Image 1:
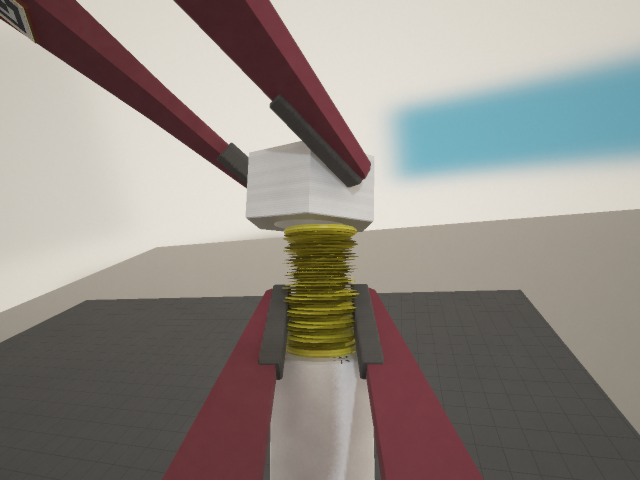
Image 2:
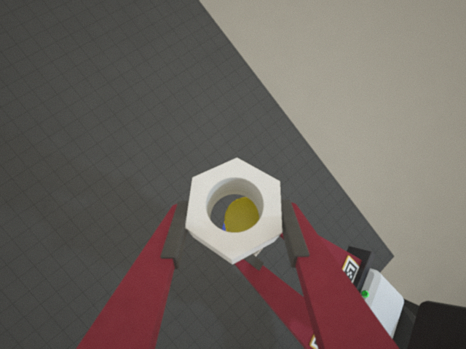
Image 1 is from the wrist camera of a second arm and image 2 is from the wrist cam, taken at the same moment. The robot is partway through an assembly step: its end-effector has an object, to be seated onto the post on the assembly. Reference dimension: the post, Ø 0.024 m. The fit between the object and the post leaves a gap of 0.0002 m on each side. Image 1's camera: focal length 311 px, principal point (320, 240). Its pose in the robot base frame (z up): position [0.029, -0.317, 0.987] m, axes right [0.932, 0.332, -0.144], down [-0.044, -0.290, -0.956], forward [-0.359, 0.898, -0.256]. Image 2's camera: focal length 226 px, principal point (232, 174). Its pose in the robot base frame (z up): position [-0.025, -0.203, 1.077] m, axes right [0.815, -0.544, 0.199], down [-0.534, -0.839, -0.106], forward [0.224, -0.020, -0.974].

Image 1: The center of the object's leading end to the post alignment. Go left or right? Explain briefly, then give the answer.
Leading end at (310, 225), post at (320, 229)
Gap along the axis ≈ 1.8 mm
Pushed straight on, it lands at (310, 231)
Its miss has a component of 9.8 px left
Scale that way ≈ 3.08 px/mm
Offset = 9.8 / 3.08 = 3.2 mm
Answer: Right
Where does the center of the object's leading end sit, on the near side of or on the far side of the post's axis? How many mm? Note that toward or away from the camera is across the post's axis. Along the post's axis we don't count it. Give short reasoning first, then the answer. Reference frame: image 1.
Image 1: leading end at (310, 225), post at (320, 229)
Image 2: leading end at (234, 216), post at (247, 218)
Let g be the gap along the axis, d the offset away from image 1's camera, and s the offset to the right in image 1
s ≈ -3.2 mm
In image 1 it looks 1.1 mm out along the axis: 0.99 g - 0.14 d = 1.1
In image 2 it looks -6.2 mm across the axis (right is positive): -0.92 d + 0.38 s = -6.2
Solving: g = 1.9 mm, d = 5.4 mm
Answer: Far side, 5.4 mm
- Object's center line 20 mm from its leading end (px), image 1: (312, 168)
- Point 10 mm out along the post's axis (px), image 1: (320, 198)
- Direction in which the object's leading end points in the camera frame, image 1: [-0.03, 0.99, -0.11]
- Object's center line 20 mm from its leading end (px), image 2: (234, 203)
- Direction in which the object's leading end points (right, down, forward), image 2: [0.01, 0.44, 0.90]
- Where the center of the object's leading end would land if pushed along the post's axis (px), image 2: (234, 217)
